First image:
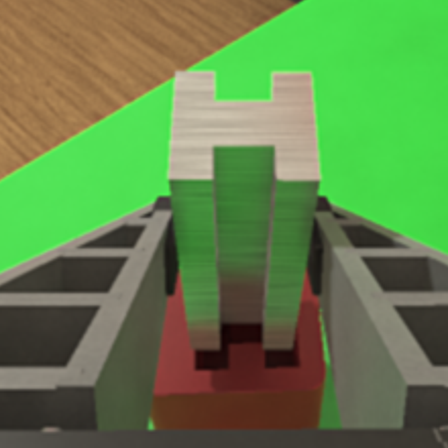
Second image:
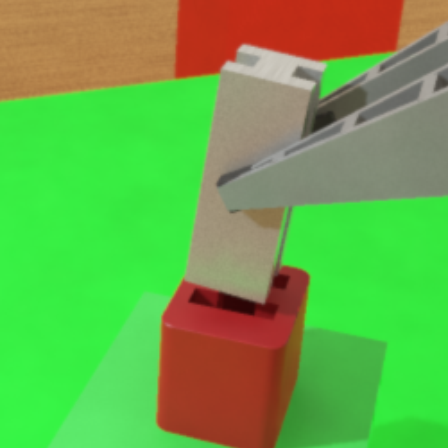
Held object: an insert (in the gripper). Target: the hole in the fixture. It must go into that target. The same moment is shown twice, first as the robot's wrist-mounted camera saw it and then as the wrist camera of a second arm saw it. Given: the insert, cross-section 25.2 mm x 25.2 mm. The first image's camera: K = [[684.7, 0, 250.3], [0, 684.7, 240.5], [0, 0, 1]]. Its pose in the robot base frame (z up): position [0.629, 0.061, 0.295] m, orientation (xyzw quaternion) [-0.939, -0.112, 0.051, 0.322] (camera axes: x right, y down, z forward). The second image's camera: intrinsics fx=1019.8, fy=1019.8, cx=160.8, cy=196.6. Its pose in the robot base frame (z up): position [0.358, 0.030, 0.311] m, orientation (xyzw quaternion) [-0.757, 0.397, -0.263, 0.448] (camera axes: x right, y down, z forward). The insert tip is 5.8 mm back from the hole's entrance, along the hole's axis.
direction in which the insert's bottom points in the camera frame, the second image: [-0.14, 0.88, 0.45]

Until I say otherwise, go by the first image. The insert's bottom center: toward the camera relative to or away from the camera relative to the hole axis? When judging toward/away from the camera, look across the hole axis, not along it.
away

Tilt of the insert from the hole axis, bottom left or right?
left

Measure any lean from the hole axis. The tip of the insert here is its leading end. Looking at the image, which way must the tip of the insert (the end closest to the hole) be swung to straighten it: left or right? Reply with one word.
right
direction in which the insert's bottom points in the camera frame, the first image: [-0.02, 0.54, 0.84]
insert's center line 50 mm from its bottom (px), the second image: (263, 125)
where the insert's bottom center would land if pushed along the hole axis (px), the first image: (242, 316)
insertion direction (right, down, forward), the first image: [0.02, 0.62, 0.79]
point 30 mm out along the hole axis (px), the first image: (242, 254)
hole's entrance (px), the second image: (240, 288)
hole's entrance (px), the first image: (246, 323)
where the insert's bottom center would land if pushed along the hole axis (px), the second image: (232, 289)

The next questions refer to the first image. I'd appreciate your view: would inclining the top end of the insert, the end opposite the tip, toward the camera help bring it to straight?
No

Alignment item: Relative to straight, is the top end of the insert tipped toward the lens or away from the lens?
The top end is tipped 5.1° toward the lens.
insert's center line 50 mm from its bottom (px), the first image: (243, 185)
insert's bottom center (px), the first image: (241, 304)
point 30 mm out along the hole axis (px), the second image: (248, 204)
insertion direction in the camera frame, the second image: [-0.04, 0.89, 0.46]
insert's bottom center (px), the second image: (234, 273)

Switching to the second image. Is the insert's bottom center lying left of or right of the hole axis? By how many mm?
left, 2.3 mm

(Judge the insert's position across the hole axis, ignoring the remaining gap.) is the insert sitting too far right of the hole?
no
